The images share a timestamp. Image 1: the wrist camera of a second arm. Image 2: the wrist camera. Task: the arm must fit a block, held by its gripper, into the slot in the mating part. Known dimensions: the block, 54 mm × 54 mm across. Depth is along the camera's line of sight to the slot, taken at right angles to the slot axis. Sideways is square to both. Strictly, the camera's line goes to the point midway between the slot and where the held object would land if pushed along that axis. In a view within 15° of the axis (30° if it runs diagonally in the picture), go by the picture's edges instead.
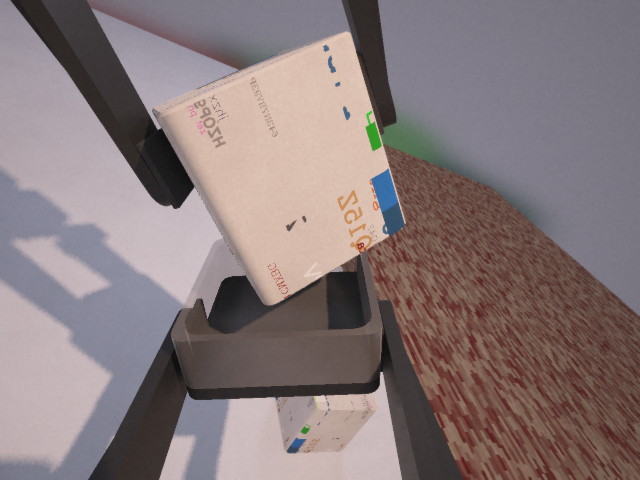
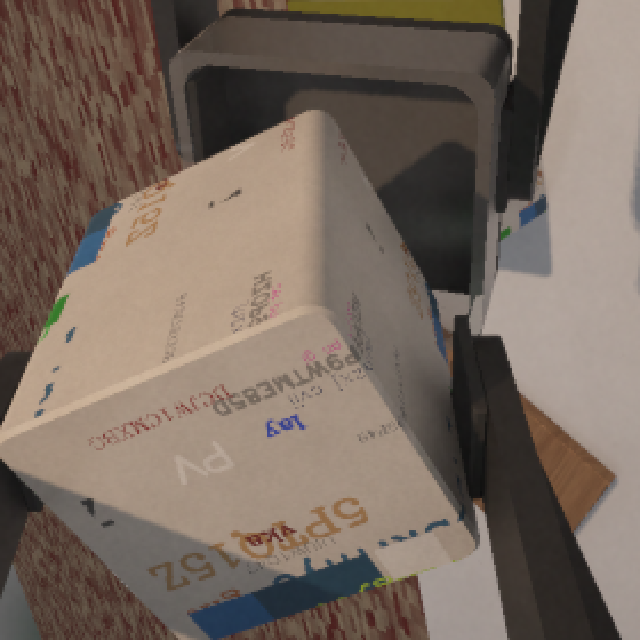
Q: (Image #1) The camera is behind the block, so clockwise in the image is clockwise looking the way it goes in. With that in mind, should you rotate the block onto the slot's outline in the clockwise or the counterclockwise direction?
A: Rotate it in the clockwise direction.
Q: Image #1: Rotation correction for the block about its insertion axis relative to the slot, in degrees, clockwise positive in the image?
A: +25
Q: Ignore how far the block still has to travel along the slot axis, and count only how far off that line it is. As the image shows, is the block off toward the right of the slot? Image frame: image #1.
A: Yes
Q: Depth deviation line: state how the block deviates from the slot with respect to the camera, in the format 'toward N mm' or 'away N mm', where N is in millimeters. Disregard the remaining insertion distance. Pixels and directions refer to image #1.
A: away 7.9 mm
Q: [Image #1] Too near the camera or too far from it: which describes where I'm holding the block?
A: Too far from it.
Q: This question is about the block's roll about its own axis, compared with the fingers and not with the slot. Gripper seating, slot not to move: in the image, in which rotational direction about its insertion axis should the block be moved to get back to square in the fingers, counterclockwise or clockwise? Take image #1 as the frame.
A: Clockwise
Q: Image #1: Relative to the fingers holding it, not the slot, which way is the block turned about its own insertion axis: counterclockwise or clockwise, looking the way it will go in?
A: Counterclockwise
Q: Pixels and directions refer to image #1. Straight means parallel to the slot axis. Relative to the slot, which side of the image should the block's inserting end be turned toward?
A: Left
